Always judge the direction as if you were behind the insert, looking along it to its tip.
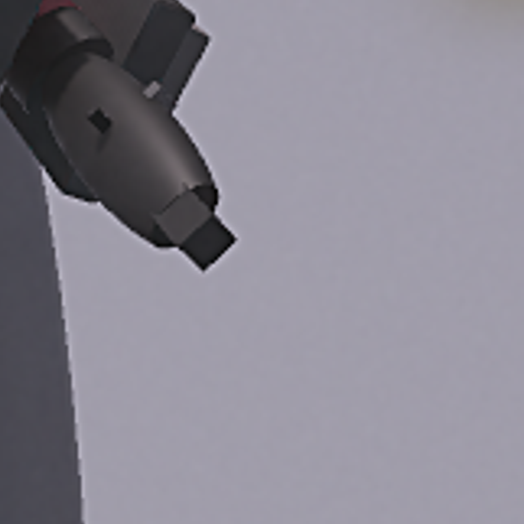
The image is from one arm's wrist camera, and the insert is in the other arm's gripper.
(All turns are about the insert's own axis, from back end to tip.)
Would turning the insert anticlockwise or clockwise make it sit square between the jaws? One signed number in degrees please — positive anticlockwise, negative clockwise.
-21
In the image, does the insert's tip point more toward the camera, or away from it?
Toward
